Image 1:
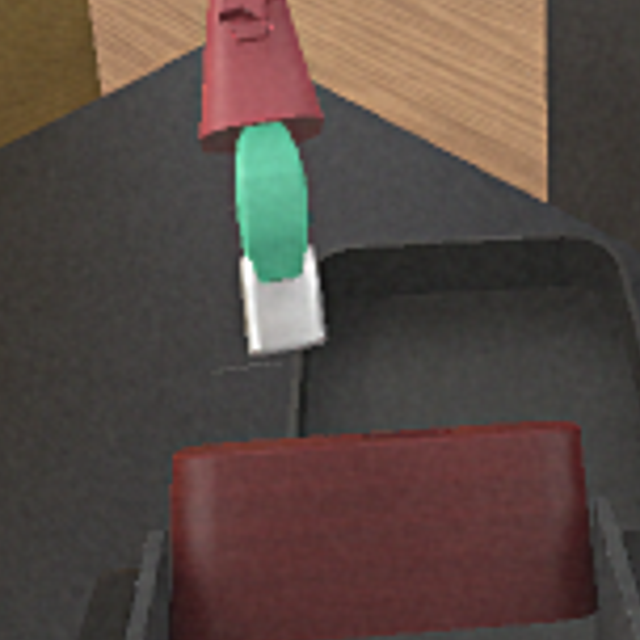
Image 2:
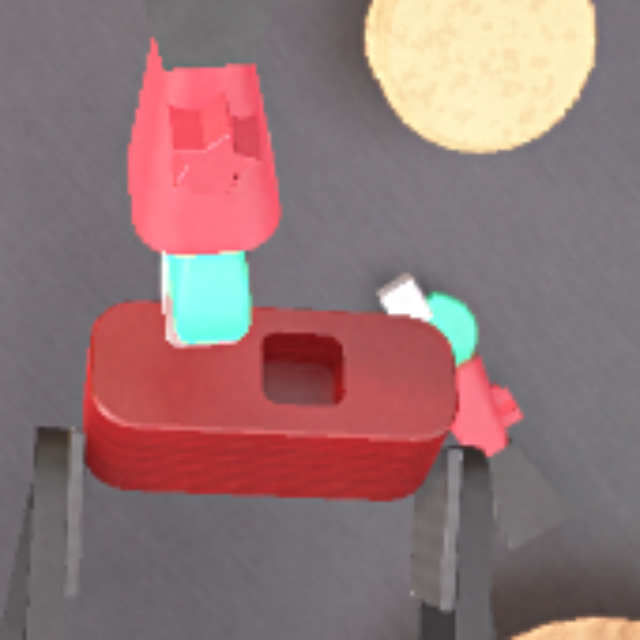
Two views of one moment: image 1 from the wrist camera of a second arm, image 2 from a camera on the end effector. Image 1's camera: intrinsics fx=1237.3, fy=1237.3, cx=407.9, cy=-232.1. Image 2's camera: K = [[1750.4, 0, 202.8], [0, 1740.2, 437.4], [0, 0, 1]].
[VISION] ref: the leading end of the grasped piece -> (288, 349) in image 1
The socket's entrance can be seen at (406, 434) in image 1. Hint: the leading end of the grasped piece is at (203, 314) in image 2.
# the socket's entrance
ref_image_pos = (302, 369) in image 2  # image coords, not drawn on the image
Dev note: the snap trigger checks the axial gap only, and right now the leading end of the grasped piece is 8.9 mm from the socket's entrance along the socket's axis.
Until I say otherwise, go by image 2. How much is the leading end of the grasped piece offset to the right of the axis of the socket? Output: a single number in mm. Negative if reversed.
-12.2

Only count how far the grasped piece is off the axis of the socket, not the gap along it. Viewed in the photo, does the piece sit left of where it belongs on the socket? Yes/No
Yes

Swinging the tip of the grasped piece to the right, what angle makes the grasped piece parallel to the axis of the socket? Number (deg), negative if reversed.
-7
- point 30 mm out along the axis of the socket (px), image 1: (391, 141)
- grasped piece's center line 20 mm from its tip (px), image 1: (265, 161)
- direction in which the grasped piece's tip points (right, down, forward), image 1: [0.17, 0.88, -0.44]
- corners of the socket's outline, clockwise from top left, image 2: (260, 331), (342, 335), (346, 407), (262, 403)
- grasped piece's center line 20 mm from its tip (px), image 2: (203, 203)
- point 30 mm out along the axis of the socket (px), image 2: (352, 216)
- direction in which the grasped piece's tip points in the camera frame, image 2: [0.00, 0.49, 0.87]
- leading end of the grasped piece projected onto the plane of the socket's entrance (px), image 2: (194, 356)
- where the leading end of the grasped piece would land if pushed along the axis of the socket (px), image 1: (289, 442)

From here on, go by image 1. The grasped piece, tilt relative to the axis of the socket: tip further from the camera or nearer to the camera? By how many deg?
2 deg nearer

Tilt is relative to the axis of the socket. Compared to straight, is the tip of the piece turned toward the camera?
Yes
